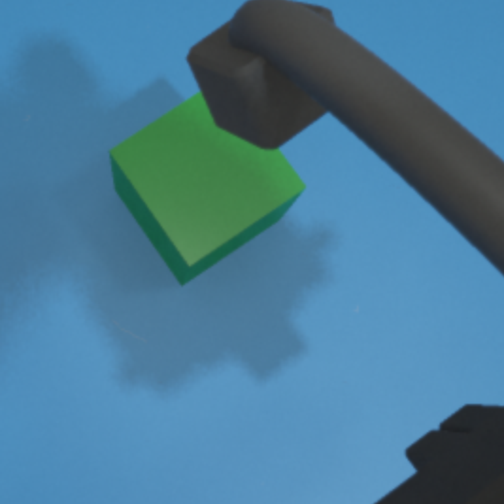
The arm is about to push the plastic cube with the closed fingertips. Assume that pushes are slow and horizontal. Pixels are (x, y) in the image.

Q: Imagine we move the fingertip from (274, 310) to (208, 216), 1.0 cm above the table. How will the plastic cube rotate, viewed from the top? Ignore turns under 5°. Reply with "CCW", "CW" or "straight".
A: straight
